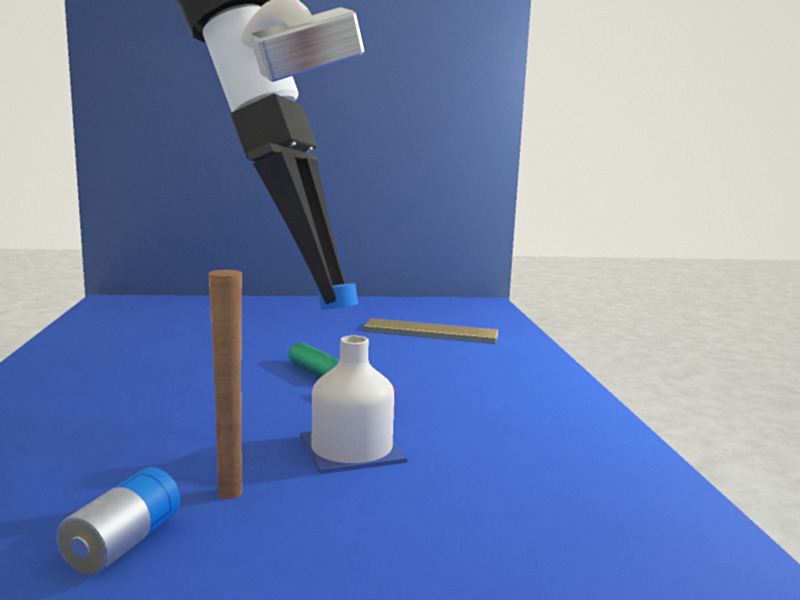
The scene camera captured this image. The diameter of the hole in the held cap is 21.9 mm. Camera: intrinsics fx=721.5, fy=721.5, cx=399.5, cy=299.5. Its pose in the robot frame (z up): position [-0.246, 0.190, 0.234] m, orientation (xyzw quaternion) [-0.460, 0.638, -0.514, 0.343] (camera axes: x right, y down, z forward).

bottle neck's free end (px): (354, 339)
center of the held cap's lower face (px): (339, 306)
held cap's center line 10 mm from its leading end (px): (337, 292)
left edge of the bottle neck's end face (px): (340, 339)
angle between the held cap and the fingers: 13°
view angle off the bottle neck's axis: 73°
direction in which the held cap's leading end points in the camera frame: [0.13, 0.99, 0.08]
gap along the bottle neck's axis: 25 mm
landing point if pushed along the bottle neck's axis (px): (338, 340)
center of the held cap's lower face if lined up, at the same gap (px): (355, 305)
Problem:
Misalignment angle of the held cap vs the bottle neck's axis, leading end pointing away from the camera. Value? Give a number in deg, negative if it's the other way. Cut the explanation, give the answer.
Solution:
-10
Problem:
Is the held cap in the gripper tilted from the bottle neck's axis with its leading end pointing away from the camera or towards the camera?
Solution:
towards
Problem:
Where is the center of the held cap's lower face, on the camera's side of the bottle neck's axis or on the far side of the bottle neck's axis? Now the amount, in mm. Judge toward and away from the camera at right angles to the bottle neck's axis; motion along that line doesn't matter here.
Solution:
Can't tell exactly from this view: somewhere between 11 mm to the camera's side and 0 mm. A closer look or another angle would help.
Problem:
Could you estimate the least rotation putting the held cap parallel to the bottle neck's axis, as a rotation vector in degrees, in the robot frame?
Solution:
[6, -12, 0]
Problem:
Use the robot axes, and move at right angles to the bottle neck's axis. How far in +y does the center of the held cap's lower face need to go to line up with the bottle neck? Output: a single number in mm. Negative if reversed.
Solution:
-11
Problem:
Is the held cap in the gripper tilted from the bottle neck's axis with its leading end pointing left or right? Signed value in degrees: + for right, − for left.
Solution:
9
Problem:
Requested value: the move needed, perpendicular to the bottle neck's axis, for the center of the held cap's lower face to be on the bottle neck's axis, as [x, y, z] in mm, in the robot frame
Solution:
[-0.2, -11.3, 0.0]
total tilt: 13°
